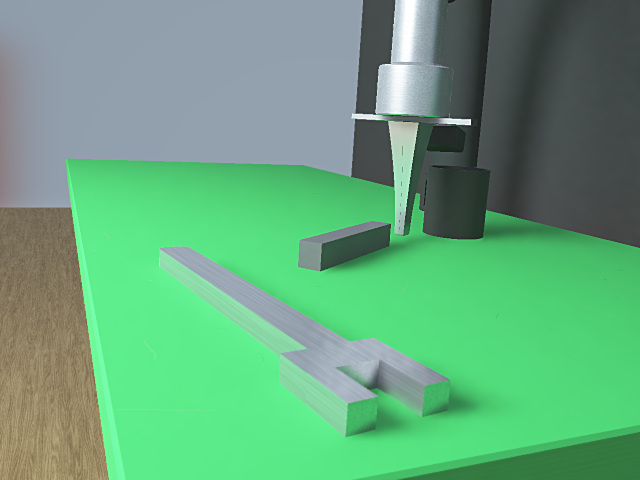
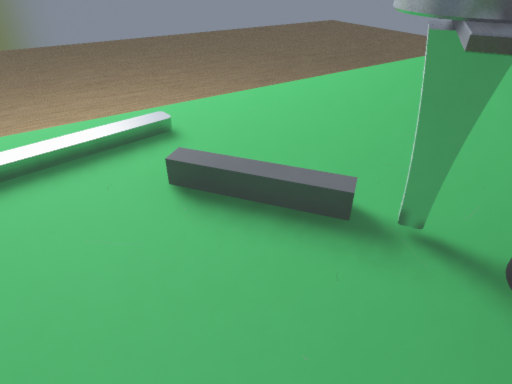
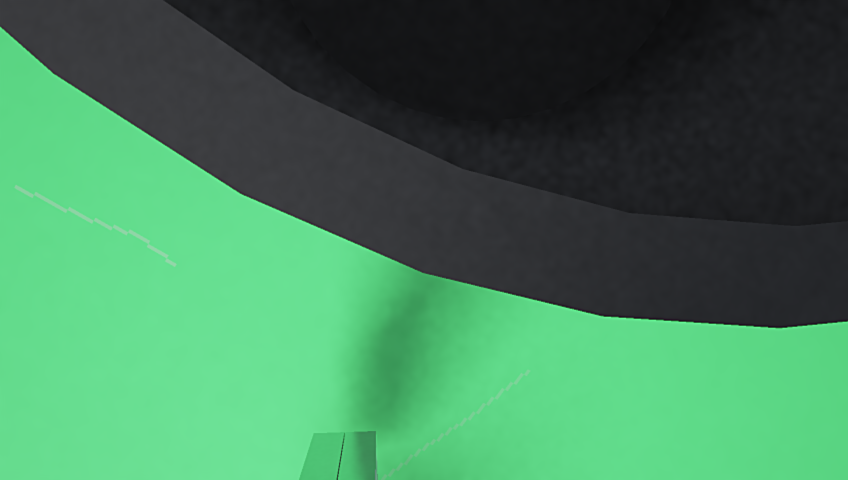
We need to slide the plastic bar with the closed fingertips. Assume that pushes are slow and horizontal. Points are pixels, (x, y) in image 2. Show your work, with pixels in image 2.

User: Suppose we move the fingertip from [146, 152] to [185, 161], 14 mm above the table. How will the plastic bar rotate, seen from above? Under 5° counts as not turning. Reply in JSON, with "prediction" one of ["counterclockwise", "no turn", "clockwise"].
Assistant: Center of mass: [257, 180]
The line of the push goes through the center of mass.
That leaves almost no lever to turn it.
Answer: {"prediction": "no turn"}
